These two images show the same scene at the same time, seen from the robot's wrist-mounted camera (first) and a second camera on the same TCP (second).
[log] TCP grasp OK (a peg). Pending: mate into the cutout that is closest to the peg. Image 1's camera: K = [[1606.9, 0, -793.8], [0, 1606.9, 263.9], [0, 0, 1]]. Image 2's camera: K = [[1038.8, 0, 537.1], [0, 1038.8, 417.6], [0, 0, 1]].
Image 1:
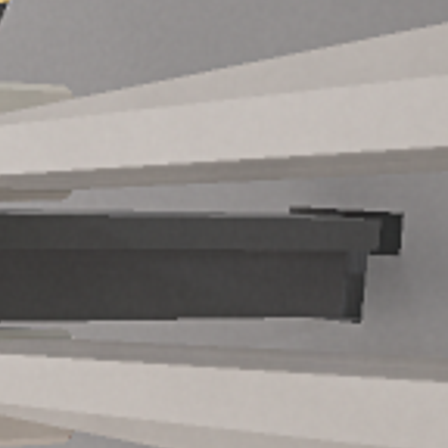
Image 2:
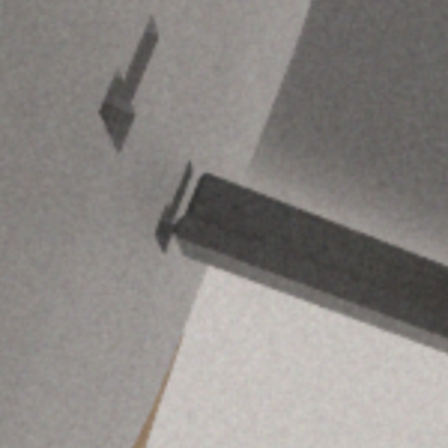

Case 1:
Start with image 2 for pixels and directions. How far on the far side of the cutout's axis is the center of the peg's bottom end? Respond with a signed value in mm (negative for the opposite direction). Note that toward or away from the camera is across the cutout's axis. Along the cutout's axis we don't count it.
-0.1

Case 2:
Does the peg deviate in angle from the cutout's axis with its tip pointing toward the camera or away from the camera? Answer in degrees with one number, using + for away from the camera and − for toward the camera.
0

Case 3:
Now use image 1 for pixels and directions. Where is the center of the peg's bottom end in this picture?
(329, 265)

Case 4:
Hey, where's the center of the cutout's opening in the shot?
(339, 265)

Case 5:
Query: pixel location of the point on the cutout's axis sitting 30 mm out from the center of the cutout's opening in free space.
(66, 264)

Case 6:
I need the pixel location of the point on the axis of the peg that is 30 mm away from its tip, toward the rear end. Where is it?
(54, 265)

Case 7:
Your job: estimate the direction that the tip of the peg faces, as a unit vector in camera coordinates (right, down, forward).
[0.93, 0.00, 0.37]

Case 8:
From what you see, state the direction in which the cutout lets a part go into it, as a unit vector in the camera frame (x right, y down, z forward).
[0.93, 0.00, 0.36]

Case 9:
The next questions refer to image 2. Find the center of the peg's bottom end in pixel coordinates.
(188, 209)

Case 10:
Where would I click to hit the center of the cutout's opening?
(175, 204)

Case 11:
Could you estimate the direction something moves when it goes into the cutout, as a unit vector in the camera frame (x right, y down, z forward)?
[-0.92, -0.34, -0.20]

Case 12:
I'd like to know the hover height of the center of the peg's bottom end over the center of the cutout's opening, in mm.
1.3 mm

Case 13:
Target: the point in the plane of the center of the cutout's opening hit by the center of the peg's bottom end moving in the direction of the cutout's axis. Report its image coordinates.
(175, 204)

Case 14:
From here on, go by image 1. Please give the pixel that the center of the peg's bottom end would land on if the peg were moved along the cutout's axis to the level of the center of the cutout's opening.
(341, 265)
